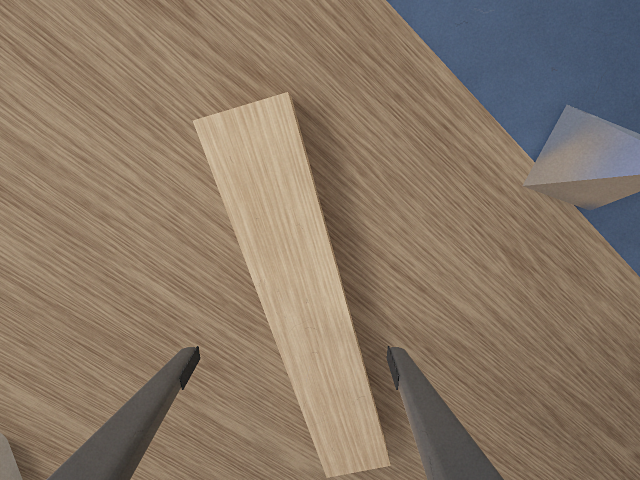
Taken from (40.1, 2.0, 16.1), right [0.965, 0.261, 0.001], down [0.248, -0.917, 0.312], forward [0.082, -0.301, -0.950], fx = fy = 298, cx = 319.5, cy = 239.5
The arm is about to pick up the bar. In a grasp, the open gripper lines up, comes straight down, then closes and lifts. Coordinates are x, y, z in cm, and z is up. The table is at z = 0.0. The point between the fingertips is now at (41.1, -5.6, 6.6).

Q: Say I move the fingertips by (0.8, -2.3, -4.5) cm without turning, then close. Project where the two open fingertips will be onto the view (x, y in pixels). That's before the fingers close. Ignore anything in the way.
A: (240, 333) and (370, 333)

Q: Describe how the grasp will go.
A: The fingers miss it, and close on air.

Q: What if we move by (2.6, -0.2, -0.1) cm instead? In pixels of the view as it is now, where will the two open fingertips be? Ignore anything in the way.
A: (266, 370) and (448, 370)

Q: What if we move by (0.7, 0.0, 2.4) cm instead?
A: (193, 409) and (426, 409)

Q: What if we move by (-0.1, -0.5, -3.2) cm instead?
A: (221, 316) and (367, 316)

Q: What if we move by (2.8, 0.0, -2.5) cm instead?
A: (280, 329) and (433, 329)

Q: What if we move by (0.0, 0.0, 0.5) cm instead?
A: (193, 362) and (390, 362)

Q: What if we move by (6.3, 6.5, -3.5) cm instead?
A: (392, 211) and (552, 211)

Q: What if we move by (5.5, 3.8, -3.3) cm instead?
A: (357, 263) and (511, 263)

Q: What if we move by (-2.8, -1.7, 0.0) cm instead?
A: (122, 371) and (305, 371)
